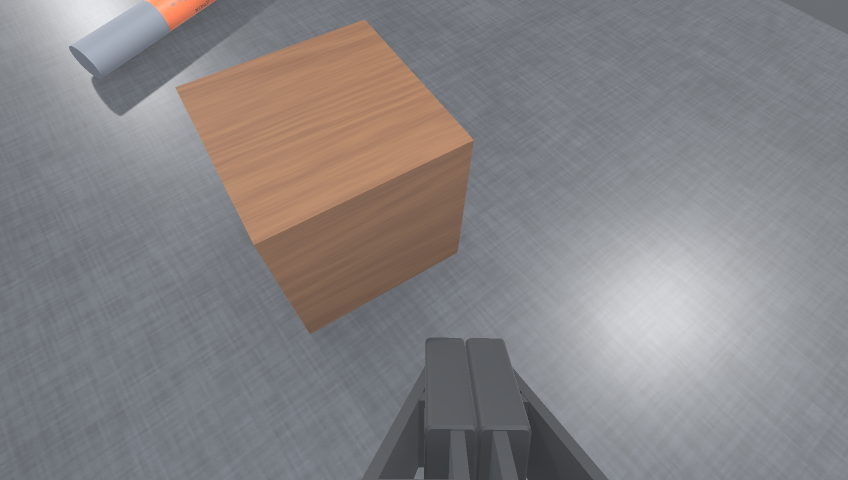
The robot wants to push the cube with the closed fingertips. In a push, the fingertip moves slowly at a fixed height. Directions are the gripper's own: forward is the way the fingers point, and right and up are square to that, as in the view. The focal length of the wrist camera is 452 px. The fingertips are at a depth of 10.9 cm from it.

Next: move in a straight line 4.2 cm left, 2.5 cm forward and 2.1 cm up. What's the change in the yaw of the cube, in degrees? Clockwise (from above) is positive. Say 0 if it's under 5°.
20

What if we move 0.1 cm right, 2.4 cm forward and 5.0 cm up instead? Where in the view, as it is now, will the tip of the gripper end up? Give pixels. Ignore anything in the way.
(466, 148)

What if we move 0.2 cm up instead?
(464, 364)
